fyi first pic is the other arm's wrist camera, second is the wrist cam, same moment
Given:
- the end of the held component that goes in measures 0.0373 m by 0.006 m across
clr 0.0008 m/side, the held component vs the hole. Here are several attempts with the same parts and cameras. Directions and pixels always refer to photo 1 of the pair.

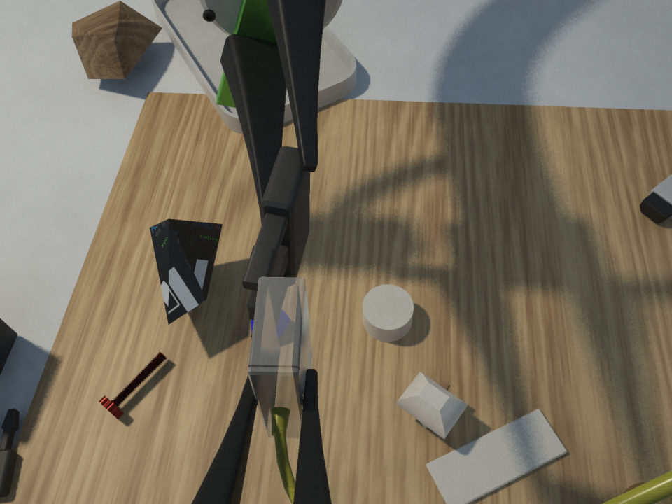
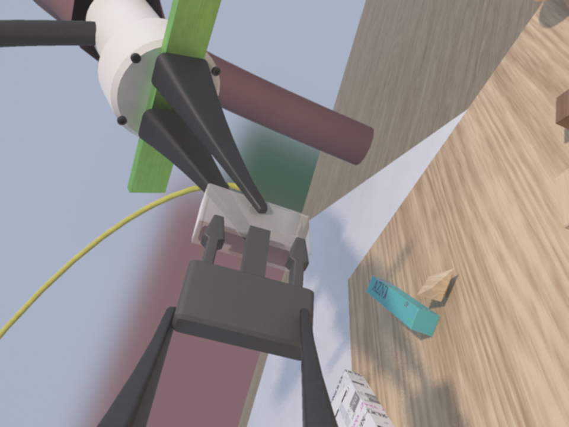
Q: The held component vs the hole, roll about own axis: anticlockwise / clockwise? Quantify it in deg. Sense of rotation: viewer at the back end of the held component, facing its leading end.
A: 3° anticlockwise
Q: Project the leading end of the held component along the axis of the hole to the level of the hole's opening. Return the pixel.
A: (257, 318)
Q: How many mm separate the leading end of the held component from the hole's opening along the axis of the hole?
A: 1 mm

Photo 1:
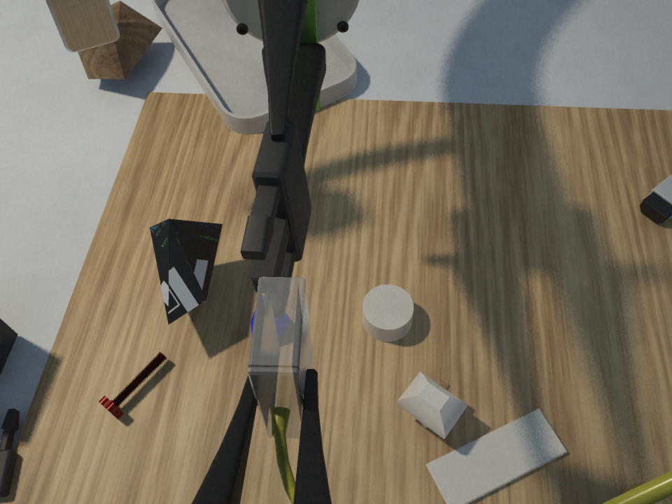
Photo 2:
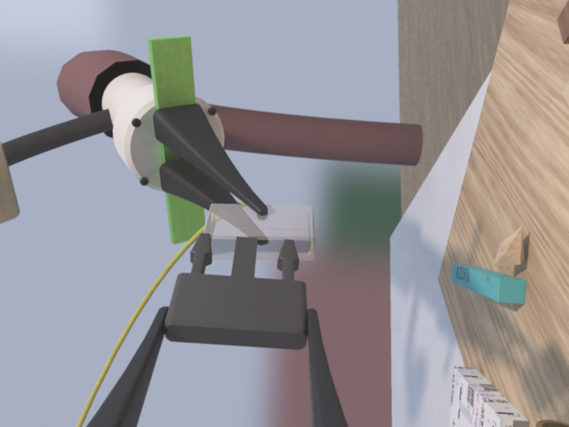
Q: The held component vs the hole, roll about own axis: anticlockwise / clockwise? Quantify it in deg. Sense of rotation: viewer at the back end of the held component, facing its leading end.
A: 4° clockwise
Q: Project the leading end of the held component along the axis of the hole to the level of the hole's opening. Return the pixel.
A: (260, 311)
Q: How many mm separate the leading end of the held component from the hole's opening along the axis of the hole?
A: 8 mm

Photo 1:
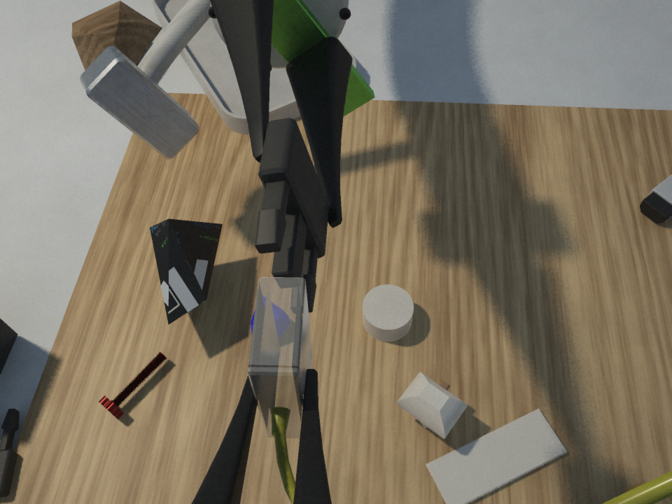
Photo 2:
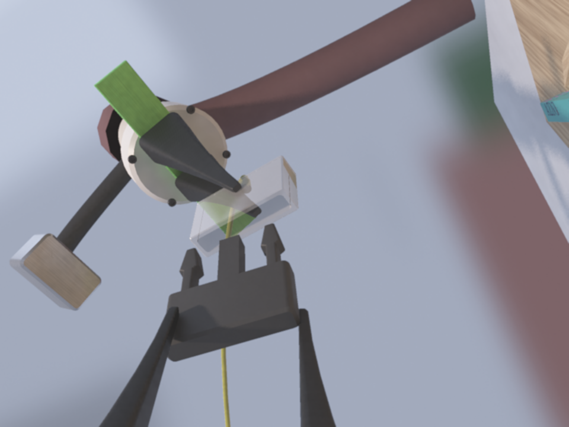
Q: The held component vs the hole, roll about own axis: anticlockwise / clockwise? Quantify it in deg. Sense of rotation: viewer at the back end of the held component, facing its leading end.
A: 14° clockwise
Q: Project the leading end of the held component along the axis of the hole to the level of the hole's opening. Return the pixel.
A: (282, 313)
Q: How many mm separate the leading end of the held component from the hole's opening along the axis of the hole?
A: 10 mm
